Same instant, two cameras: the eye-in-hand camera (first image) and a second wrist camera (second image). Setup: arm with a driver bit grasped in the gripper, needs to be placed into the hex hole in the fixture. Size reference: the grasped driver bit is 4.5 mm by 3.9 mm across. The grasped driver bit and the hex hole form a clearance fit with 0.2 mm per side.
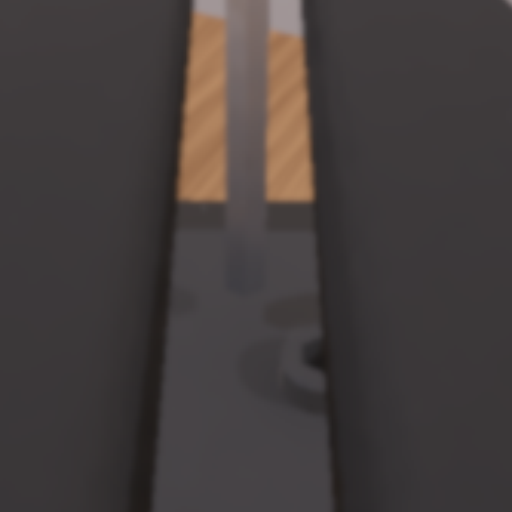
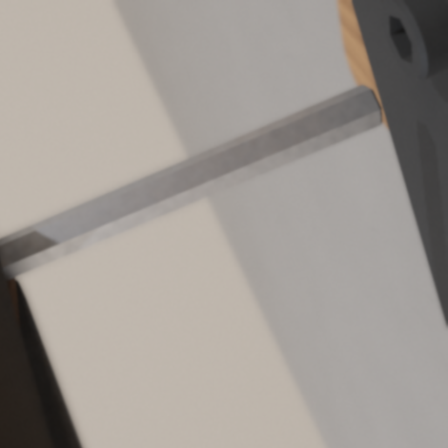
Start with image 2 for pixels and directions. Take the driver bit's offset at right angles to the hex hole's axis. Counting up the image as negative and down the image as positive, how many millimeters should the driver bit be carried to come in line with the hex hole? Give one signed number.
-4.5 mm
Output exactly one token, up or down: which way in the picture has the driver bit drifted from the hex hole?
down
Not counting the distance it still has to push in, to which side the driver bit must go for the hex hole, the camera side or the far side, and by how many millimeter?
To the camera side, 9.8 mm.
